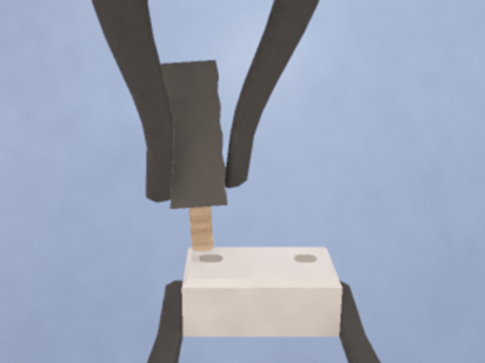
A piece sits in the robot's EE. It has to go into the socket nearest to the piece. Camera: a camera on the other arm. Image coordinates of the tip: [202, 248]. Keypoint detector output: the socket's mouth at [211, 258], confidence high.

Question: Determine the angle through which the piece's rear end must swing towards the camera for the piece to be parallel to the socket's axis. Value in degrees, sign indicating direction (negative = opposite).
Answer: +8
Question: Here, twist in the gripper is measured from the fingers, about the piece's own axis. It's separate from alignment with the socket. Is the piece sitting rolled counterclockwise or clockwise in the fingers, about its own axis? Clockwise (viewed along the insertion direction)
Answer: Clockwise
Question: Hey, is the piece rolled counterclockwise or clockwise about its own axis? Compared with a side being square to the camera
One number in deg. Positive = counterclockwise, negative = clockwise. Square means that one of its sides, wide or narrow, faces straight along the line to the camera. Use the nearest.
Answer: -5
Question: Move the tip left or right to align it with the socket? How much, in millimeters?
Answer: Right, 2.4 mm
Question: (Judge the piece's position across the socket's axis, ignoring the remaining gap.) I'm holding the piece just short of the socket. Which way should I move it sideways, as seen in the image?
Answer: Right.
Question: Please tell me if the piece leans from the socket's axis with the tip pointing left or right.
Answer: Right
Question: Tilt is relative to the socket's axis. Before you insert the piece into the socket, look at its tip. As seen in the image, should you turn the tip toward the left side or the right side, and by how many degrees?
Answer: The left side, 3 degrees
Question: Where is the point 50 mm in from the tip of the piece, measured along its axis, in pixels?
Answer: [190, 80]
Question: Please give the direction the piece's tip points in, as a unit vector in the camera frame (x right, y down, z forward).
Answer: [0.07, 1.00, 0.06]
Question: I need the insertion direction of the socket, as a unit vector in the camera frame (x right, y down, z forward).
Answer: [0.00, 0.98, 0.20]
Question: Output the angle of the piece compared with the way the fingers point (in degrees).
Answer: 24°
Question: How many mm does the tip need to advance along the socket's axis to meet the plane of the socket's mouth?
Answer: 3.2 mm
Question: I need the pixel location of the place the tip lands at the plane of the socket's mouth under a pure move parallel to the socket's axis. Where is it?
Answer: [203, 258]
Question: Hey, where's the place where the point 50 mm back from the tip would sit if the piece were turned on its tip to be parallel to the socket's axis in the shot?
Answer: [200, 83]
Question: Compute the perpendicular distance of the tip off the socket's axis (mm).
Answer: 2.4 mm
